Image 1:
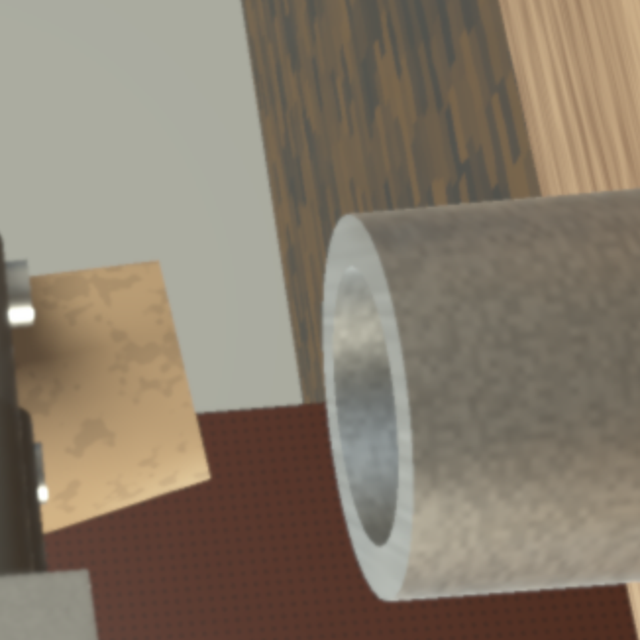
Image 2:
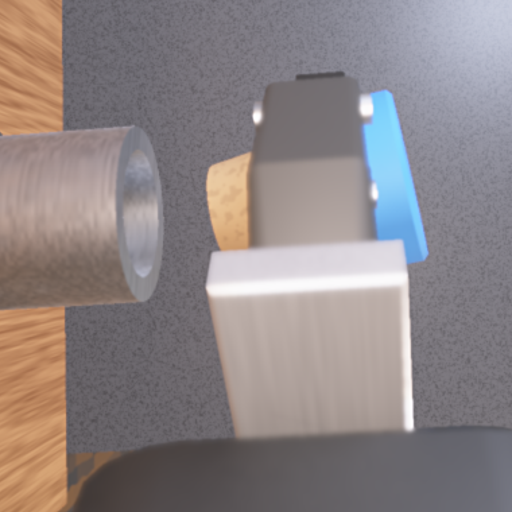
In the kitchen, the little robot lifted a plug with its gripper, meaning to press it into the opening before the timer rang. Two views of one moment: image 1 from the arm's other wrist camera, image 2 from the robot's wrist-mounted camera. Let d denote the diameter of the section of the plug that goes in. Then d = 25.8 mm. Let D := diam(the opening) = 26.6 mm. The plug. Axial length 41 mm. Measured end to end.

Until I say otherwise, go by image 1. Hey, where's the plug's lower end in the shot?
(184, 368)
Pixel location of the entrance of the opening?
(363, 406)
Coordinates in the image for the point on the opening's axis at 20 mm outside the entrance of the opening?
(152, 423)
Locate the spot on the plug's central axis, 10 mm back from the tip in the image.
(82, 391)
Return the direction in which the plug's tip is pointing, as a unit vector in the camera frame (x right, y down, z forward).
[0.96, -0.23, -0.15]
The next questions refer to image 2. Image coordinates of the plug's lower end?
(223, 213)
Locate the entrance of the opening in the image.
(141, 212)
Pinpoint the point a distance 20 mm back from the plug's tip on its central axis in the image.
(313, 194)
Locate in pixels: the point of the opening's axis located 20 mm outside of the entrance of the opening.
(236, 206)
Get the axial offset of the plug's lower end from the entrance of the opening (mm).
16.4
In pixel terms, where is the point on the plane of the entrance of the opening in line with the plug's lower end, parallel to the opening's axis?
(148, 218)
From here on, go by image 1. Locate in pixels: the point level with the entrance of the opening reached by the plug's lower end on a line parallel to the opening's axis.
(356, 354)
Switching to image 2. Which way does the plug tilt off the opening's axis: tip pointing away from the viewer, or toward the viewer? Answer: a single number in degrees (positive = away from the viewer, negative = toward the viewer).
5
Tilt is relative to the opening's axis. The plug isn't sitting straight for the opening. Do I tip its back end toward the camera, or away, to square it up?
Away
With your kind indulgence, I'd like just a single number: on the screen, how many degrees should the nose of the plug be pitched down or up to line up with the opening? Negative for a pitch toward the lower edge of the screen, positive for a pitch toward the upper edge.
+8°
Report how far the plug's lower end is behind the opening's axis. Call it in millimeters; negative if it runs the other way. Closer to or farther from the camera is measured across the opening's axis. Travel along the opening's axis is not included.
4.8
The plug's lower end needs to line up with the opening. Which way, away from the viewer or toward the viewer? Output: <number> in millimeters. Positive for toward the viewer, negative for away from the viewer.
4.8
